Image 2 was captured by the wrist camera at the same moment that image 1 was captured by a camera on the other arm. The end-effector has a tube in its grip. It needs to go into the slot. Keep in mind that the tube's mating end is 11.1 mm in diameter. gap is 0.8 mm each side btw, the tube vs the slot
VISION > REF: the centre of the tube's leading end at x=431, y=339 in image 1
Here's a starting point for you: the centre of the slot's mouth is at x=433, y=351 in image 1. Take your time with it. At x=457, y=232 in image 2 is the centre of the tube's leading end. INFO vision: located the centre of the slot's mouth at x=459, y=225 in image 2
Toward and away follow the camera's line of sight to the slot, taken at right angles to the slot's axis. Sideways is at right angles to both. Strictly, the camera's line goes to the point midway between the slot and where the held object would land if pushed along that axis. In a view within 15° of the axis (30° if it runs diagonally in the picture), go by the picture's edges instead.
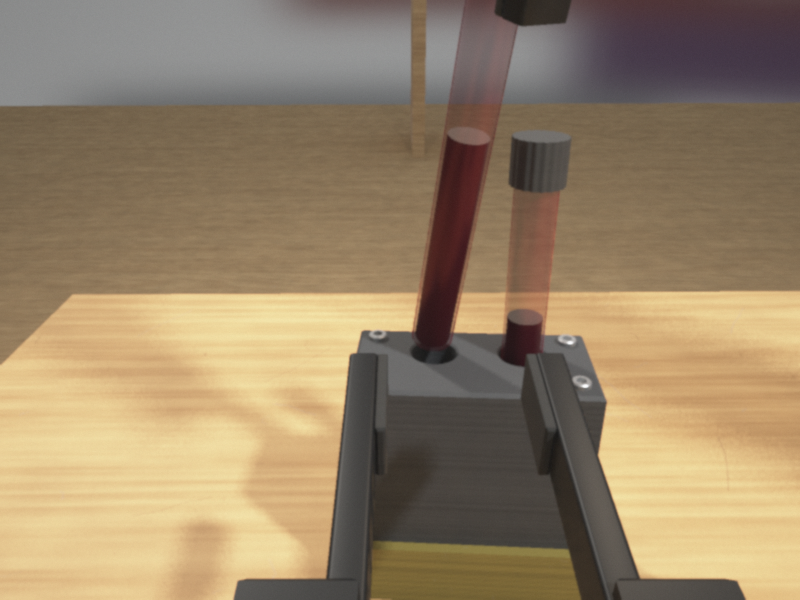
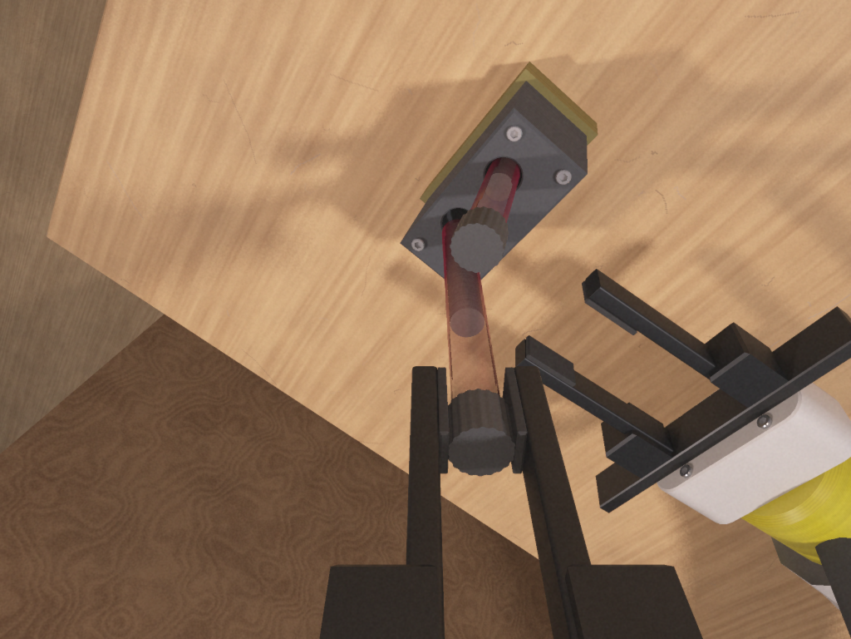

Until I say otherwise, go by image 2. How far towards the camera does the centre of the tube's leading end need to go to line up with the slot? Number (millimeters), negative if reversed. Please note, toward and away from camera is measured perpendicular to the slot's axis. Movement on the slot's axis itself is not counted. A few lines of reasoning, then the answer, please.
Image 2: tip at x=457, y=232, slot at x=459, y=225
Image 1: tip at x=431, y=339, slot at x=433, y=351
Let g be the gap along the axis, d the offset away from image 2's camera, and s the offset to the right in image 2
s ≈ 0.5 mm
In image 2 it looks 2.6 mm out along the axis: 0.41 g + 0.91 d = 2.6
In image 1 it looks 3.3 mm out along the axis: 0.86 g - 0.14 d - 0.49 s = 3.3
Solving: g = 4.3 mm, d = 0.9 mm
Answer: 0.9
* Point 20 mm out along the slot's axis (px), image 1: x=435, y=286
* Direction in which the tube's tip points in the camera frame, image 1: [-0.11, 0.79, 0.60]
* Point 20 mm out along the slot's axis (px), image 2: x=448, y=247
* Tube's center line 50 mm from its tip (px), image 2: x=465, y=305
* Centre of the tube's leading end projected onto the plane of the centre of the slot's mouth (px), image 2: x=459, y=227
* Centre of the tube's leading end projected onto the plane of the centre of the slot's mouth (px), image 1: x=431, y=352

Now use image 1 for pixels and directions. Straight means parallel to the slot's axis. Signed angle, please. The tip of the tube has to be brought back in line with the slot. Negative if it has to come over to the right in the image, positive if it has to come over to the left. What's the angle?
-7°

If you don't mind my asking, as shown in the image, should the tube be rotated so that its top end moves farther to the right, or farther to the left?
Its top end should move 7° farther to the left.
